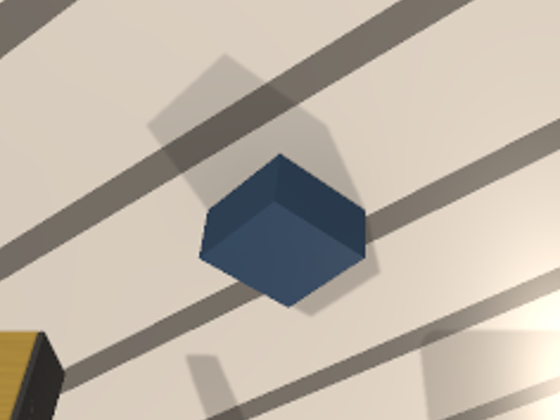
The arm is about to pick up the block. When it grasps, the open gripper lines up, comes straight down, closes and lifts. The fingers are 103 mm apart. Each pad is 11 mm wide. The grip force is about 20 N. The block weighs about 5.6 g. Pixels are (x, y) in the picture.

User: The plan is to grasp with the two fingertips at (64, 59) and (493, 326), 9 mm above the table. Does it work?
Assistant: Yes
